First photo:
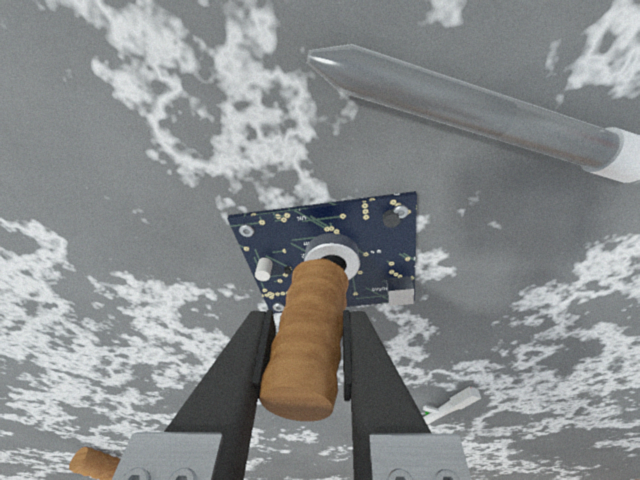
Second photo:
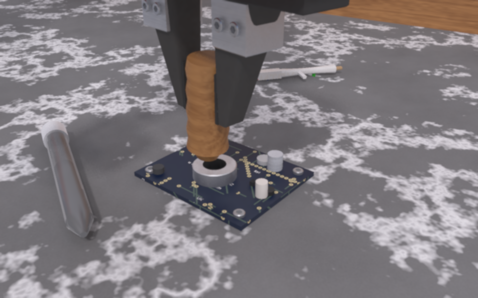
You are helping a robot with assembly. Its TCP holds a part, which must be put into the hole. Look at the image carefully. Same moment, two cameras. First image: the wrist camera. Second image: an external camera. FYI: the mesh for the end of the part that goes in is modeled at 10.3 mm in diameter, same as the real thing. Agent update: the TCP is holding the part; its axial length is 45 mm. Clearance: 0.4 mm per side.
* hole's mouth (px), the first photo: (332, 265)
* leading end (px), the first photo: (322, 269)
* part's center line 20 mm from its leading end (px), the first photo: (313, 317)
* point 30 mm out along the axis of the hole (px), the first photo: (331, 336)
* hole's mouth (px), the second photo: (214, 164)
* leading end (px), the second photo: (207, 155)
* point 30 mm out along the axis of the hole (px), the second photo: (213, 103)
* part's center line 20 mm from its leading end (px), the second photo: (208, 115)
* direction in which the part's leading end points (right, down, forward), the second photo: [-0.04, 0.83, 0.55]
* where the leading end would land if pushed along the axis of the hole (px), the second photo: (208, 171)
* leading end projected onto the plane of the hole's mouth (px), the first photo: (323, 253)
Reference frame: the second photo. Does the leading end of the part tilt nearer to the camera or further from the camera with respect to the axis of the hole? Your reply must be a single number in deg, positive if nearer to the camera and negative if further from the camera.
-5
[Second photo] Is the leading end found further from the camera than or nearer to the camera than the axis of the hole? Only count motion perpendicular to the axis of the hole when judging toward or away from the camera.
nearer
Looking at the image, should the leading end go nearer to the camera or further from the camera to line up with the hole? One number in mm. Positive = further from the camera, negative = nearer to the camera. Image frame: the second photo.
6.3
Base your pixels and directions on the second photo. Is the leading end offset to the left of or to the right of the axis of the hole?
left
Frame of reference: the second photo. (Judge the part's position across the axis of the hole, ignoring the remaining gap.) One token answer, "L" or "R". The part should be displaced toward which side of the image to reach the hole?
R
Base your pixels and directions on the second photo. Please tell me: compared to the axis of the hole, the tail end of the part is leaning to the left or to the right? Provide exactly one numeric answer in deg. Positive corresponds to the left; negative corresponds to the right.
-2
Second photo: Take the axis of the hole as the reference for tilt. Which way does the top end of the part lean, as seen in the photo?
Right
